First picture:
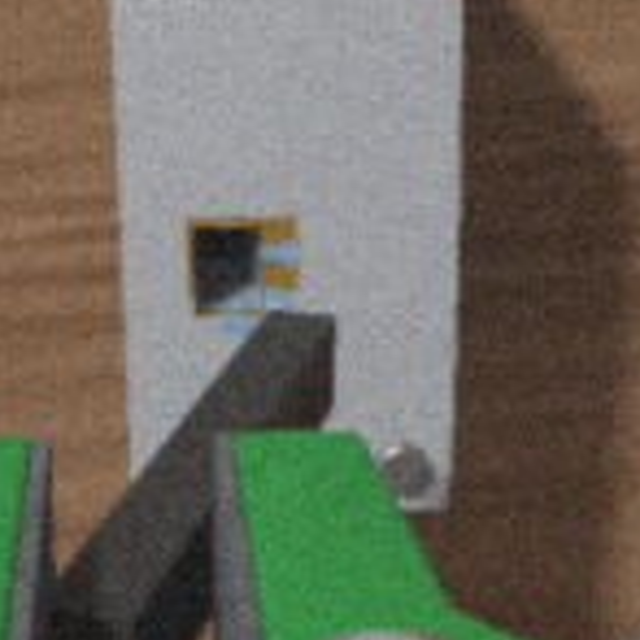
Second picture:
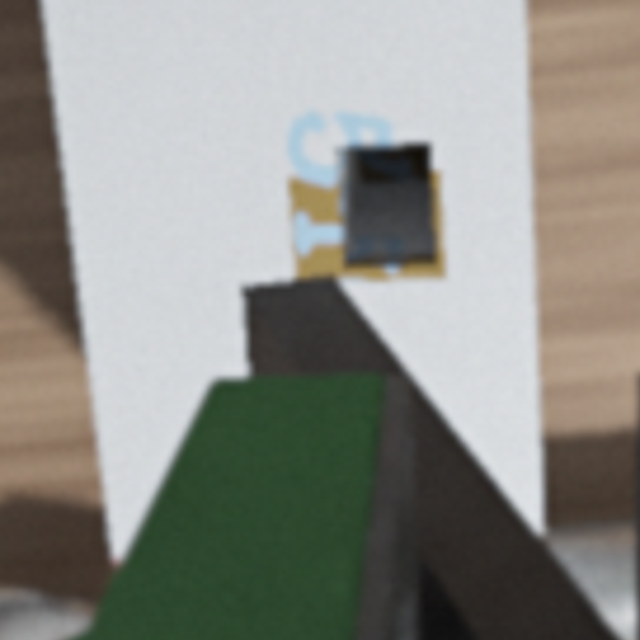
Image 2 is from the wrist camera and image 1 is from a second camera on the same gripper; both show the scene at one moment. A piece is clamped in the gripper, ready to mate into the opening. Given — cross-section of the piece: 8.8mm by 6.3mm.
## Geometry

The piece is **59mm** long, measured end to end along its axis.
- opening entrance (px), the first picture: (227, 271)
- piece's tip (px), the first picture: (302, 358)
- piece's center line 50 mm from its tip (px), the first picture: (132, 608)
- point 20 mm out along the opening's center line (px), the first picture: (240, 332)
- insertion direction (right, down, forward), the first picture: [0.03, -0.46, 0.89]
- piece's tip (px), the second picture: (290, 342)
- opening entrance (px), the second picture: (387, 206)
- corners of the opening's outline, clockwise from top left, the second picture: (334, 145), (431, 141), (438, 265), (343, 269)
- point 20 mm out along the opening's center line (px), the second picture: (373, 296)
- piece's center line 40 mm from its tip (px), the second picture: (470, 603)
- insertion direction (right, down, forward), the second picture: [0.03, -0.46, 0.89]
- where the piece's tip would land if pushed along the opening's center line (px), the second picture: (320, 209)
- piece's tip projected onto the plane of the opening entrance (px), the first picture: (275, 269)
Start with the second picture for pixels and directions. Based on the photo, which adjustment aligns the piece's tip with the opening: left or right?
right
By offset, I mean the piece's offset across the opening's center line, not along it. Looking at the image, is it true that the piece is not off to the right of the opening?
Yes
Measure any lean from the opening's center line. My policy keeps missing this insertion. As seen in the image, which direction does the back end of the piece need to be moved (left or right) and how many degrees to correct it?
Left, 18 degrees
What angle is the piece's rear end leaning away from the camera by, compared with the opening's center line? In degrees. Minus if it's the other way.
-4
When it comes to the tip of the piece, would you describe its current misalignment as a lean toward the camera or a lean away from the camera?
Away
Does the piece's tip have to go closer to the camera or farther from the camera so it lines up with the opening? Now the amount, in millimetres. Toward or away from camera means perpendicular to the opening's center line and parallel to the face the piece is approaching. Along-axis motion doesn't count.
closer, 1 mm
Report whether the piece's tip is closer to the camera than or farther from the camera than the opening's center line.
farther
